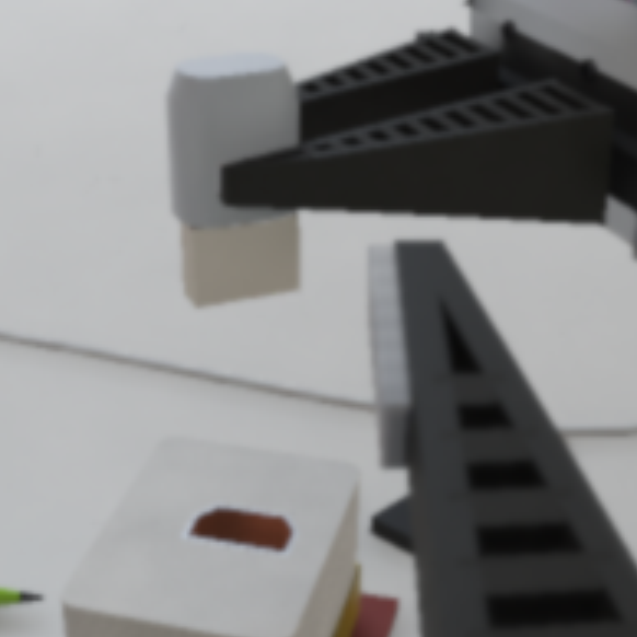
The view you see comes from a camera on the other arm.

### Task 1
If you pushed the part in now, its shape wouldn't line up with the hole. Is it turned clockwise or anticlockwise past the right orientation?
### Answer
It's turned anticlockwise past it.

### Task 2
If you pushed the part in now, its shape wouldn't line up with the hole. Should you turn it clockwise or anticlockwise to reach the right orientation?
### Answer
Turn it clockwise.
